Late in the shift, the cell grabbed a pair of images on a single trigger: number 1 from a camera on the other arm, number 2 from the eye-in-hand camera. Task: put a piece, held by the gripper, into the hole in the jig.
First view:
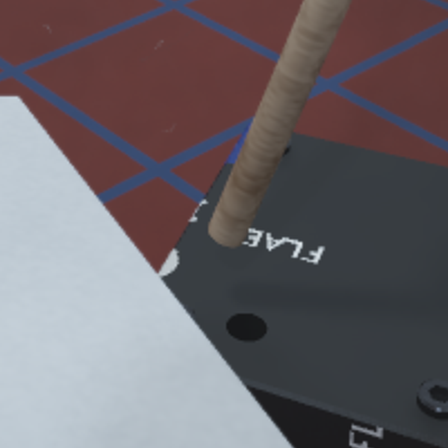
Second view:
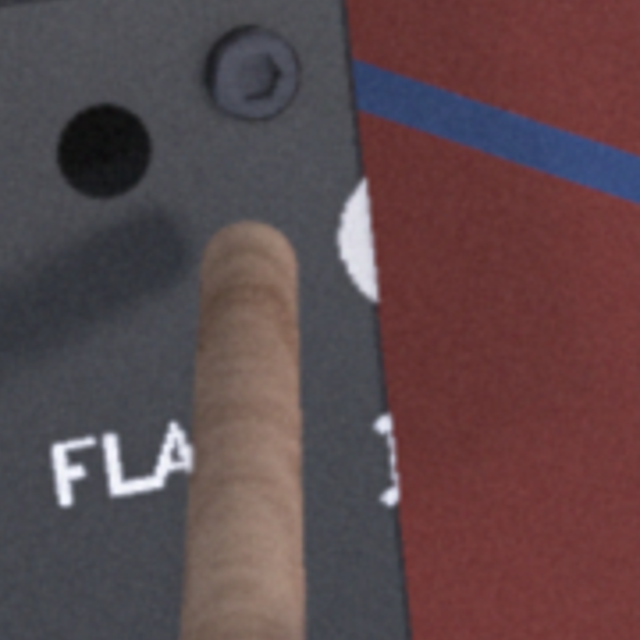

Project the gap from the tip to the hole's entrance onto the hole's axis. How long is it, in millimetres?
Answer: 9.4 mm
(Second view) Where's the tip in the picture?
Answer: (248, 266)
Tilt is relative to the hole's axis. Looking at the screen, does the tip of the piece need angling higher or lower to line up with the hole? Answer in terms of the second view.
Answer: Lower
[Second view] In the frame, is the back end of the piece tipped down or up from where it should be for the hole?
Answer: down
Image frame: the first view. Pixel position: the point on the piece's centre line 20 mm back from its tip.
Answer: (283, 101)
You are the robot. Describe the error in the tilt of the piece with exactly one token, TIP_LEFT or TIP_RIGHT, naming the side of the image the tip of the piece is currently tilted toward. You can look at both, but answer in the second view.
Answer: TIP_RIGHT
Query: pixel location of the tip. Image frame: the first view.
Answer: (226, 233)
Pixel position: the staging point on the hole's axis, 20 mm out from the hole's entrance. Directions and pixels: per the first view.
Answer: (254, 191)
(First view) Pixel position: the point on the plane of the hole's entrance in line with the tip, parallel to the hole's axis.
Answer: (223, 293)
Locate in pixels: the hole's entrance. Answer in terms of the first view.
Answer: (246, 327)
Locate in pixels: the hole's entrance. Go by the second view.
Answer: (104, 151)
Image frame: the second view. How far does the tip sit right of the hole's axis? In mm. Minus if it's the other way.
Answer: 4.8
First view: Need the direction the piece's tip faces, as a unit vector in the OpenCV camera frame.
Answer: [-0.24, 0.82, 0.52]
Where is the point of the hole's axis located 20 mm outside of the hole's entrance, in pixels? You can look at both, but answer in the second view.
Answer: (203, 246)
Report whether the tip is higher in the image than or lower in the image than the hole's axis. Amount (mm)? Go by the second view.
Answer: lower, 4.0 mm
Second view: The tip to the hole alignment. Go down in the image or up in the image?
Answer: up
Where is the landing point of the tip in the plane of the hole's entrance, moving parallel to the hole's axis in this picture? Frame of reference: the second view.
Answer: (200, 222)
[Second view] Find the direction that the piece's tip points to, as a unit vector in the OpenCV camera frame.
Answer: [-0.07, -0.40, 0.91]
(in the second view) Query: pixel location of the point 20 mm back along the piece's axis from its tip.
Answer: (246, 430)
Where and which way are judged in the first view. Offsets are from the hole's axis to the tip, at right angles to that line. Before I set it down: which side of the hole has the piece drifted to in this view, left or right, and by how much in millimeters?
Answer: Left, 3.0 millimeters
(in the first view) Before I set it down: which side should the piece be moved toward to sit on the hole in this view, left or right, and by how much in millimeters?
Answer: Right, 3.0 millimeters
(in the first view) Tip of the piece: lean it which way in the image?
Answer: Right
